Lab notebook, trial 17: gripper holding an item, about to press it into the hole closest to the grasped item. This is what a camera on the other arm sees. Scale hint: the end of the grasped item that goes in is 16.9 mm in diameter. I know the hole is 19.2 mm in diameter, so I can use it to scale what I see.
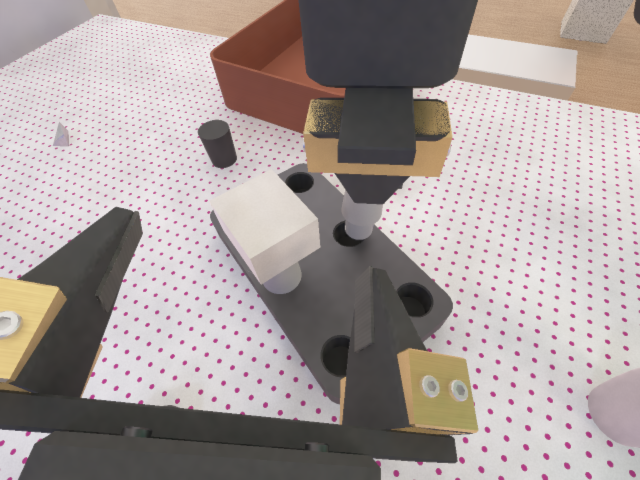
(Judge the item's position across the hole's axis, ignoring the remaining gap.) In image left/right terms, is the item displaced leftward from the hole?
No
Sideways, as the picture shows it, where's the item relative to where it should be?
Too far right
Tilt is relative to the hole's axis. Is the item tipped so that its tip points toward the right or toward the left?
Its tip points toward the left.
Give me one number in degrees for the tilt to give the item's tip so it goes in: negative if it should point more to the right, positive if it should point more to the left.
-3°
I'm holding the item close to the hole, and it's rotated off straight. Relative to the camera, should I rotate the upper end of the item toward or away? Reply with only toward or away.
toward
